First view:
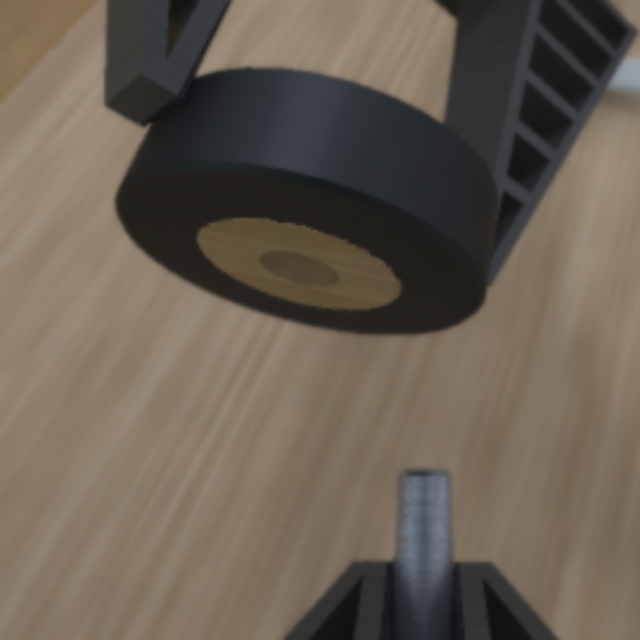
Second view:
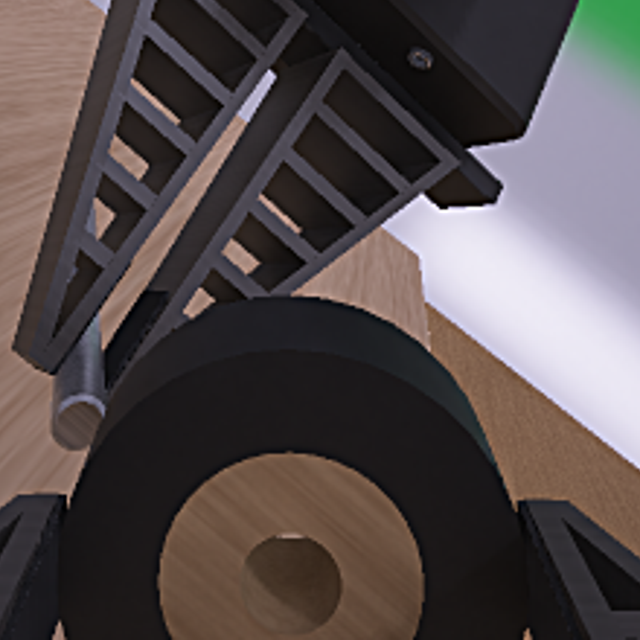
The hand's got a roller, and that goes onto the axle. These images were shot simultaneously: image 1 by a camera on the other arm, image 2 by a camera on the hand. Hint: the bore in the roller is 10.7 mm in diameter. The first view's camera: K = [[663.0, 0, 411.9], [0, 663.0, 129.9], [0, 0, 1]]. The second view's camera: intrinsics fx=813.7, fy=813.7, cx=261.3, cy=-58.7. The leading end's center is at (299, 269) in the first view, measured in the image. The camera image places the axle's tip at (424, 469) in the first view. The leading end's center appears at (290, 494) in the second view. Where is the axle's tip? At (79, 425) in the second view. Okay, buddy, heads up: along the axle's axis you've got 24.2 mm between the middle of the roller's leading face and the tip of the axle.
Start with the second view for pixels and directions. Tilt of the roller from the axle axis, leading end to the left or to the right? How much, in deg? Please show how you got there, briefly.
Leading end at (290, 494)
10 mm back along its center line: (290, 557)
If it were straight, that would be at (314, 553)
The difference has a component of 24.0 px to the left
At about 9.31 px/mm, that's 24.0 / 9.31 = 2.6 mm
Its back end leans asin(2.6 / 10) = 15° that way, so its leading end points to the right
=> 15° right

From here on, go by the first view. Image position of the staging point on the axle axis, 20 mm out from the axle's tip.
(426, 322)

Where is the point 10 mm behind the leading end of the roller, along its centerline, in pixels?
(319, 203)

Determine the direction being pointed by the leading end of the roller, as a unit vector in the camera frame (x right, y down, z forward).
[-0.19, 0.81, -0.56]

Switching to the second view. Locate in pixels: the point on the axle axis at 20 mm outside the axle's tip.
(80, 518)

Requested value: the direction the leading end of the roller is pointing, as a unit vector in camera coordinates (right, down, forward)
[0.03, -0.01, 1.00]

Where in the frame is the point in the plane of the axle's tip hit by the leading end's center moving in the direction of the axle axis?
(248, 392)

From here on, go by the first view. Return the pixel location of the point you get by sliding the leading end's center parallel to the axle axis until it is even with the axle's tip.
(280, 476)

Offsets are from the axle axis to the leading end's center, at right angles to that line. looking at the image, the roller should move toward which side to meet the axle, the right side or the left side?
the right side
